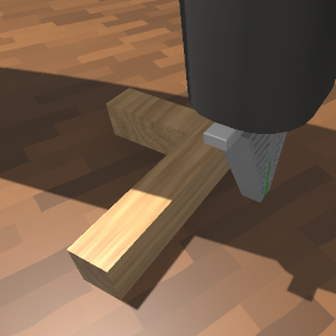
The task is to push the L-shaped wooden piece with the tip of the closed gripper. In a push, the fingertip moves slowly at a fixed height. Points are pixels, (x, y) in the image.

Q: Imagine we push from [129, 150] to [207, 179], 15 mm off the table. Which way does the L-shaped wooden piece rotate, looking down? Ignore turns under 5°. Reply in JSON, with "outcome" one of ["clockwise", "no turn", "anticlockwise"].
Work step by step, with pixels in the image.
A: In the image, it goes mostly right.
The center of mass is at [167, 165].
The push's line passes through the center of mass.
Pushing right, through the center of mass, slides it with almost no turn.
Answer: {"outcome": "no turn"}
